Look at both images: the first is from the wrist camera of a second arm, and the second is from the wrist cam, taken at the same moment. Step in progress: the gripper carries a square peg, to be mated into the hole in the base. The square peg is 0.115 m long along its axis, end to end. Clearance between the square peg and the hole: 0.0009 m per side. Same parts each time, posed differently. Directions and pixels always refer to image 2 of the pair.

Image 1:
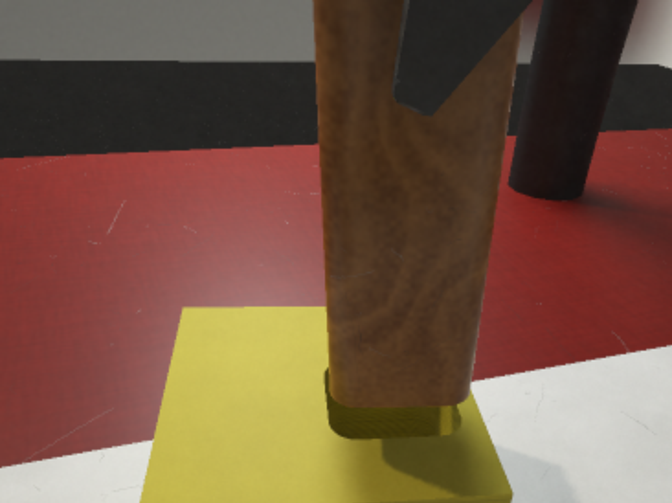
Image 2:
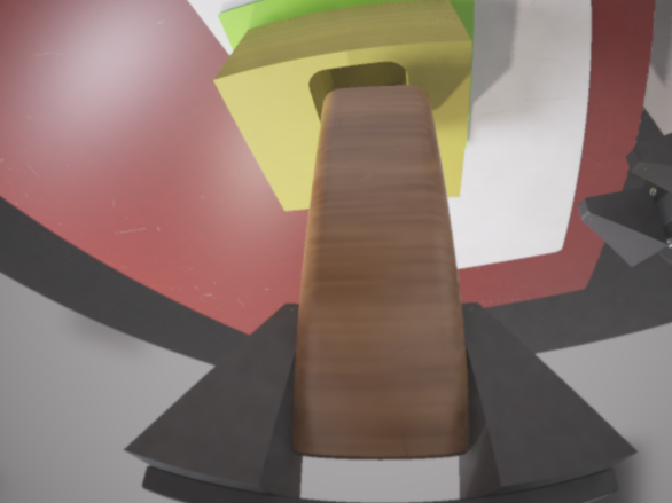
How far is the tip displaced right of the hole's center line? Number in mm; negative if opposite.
+6.7
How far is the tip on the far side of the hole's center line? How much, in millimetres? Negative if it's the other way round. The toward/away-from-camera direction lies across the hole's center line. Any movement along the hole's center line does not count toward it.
-1.2
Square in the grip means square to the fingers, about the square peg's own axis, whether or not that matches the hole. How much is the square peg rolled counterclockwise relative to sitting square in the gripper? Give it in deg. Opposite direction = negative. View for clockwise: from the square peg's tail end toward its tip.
+1.9
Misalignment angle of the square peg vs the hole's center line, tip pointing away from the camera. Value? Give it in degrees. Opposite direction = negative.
-1.7
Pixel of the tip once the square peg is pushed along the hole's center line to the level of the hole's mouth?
(377, 103)
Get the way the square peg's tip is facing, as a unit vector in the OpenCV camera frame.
[0.01, -0.88, 0.47]

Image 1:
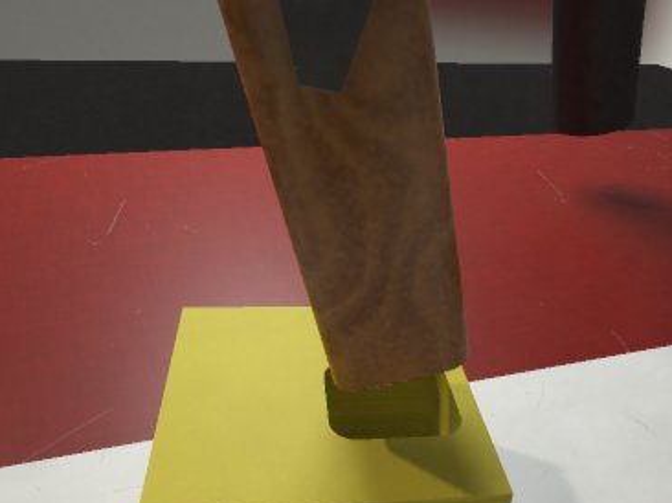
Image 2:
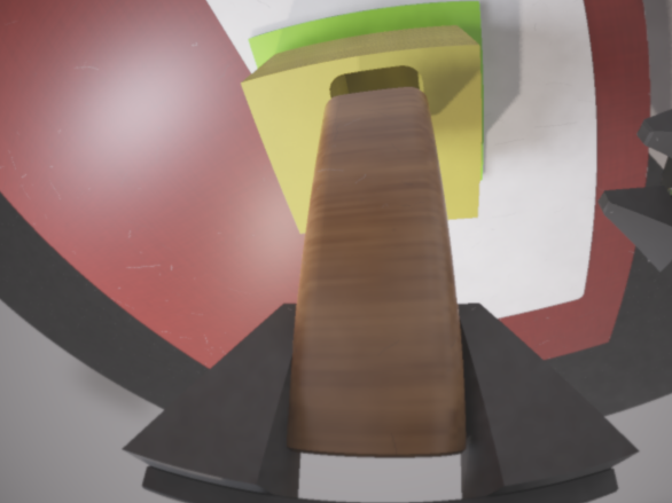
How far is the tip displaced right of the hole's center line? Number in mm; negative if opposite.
+0.7
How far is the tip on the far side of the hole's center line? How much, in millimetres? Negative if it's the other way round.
-0.5
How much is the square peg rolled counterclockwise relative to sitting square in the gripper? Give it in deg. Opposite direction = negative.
+7.5
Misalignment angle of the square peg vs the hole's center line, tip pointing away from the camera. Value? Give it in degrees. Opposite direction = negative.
-13.5
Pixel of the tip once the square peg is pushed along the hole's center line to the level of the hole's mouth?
(381, 110)
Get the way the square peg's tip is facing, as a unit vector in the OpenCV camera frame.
[0.02, -0.87, 0.49]

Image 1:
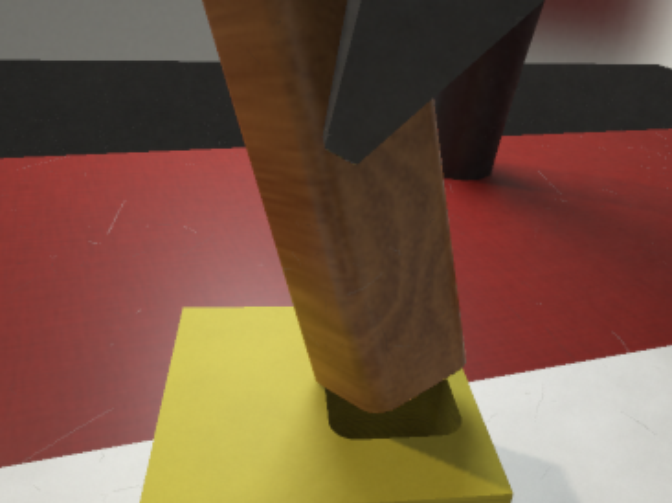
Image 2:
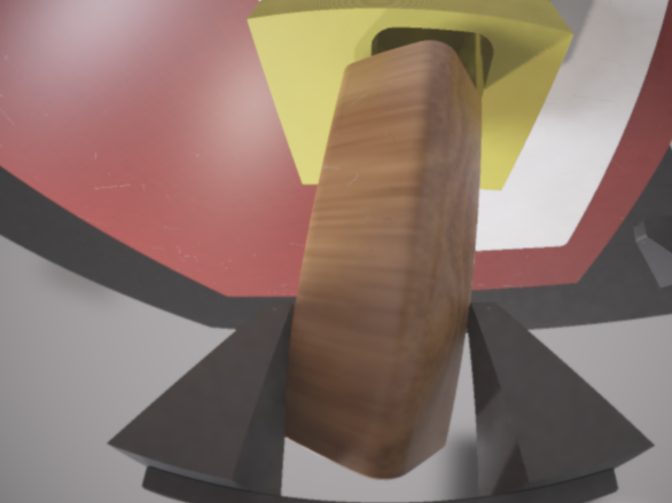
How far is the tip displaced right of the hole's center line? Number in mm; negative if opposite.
-5.6
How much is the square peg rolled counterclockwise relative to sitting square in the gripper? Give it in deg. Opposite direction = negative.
+31.5
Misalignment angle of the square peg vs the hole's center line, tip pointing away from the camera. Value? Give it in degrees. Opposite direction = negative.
-12.2
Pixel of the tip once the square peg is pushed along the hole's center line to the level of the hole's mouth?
(414, 76)
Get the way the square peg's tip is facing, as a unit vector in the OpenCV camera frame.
[0.15, -0.97, 0.17]

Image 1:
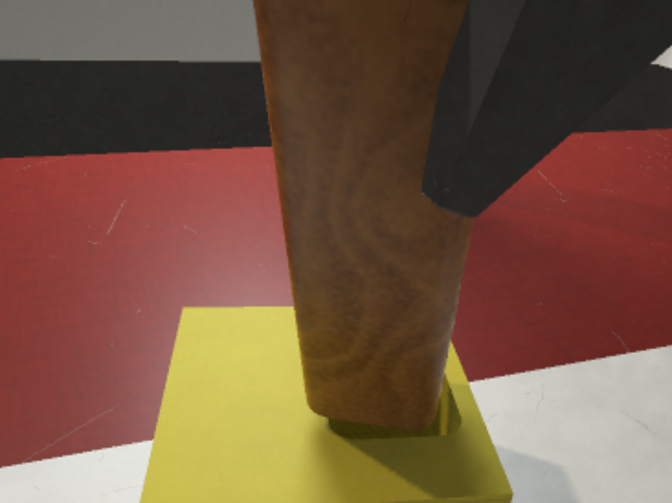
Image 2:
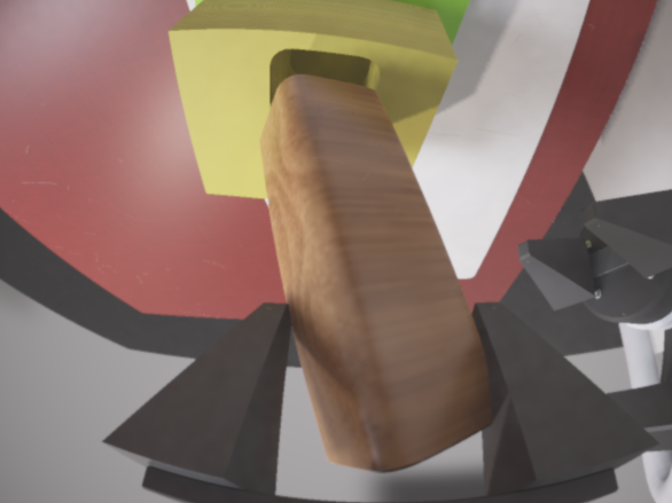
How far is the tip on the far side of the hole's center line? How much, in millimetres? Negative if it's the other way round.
+4.4
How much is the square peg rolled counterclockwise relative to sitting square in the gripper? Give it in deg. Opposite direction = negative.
-30.3
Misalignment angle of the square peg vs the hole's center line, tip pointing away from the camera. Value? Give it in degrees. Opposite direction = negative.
-2.4
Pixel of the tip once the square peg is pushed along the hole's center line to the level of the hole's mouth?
(320, 105)
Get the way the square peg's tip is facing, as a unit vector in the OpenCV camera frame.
[-0.27, -0.89, 0.37]
